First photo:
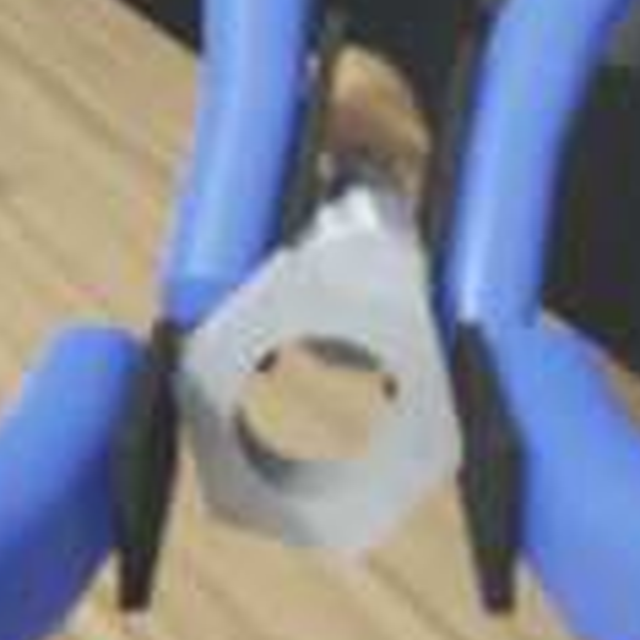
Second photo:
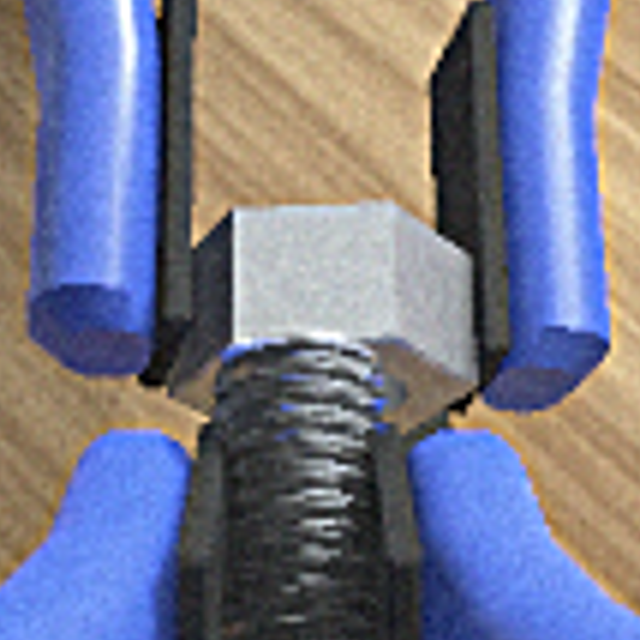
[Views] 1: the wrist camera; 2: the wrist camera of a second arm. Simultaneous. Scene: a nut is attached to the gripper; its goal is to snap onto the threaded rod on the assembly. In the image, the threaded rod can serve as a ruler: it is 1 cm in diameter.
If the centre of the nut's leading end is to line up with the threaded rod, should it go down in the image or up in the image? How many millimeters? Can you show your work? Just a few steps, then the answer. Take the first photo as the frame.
Leading end at (316, 385), threaded rod at (358, 301)
Gap along the axis ≈ 0.4 mm
Pushed straight on, it lands at (316, 383)
Its miss has a component of 82.1 px down in the image
Scale that way ≈ 15.12 px/mm
Offset = 82.1 / 15.12 = 5.4 mm
=> 5.4 mm up
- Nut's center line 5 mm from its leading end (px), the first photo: (318, 404)
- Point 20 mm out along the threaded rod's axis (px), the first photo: (365, 383)
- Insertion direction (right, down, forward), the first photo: [0.01, -0.22, 0.98]
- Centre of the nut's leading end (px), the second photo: (322, 395)
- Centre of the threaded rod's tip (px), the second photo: (297, 362)
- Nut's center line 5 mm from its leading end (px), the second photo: (320, 317)
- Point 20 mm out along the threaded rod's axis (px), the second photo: (297, 56)
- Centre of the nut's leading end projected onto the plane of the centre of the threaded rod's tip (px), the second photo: (322, 402)
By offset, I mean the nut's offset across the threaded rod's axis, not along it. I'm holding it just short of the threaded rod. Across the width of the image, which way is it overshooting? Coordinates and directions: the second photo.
To the right.
